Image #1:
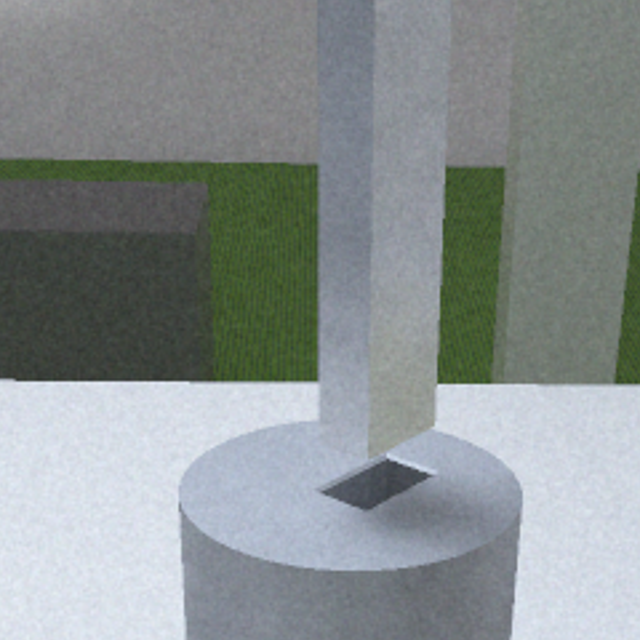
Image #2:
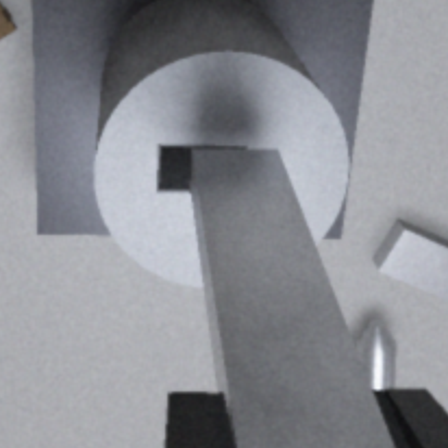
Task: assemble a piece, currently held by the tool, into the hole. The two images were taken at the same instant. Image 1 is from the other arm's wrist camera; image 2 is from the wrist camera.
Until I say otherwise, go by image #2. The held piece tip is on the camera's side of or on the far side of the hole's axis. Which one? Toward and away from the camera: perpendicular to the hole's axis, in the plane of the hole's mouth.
Camera's side
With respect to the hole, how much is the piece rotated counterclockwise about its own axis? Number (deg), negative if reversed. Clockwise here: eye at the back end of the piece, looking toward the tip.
2
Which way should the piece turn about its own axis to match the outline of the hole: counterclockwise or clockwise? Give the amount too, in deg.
2° clockwise
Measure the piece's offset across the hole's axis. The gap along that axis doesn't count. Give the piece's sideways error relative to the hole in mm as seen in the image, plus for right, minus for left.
+6.6 mm
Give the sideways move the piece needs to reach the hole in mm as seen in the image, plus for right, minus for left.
-6.6 mm
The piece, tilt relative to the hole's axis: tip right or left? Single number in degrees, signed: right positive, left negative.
1
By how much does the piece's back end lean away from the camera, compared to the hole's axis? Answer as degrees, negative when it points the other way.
1
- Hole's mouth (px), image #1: (377, 481)
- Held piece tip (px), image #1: (378, 435)
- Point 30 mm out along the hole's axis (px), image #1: (381, 308)
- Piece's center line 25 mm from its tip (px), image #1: (380, 281)
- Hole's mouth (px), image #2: (201, 169)
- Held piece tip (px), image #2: (233, 170)
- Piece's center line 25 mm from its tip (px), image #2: (247, 223)
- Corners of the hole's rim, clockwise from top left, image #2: (160, 146), (244, 148), (241, 191), (159, 189)
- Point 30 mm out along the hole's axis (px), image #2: (213, 227)
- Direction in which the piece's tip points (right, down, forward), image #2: [-0.01, -0.44, 0.90]
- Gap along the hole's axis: 11.5 mm
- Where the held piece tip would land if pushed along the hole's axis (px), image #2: (228, 151)
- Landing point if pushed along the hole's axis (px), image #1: (376, 499)
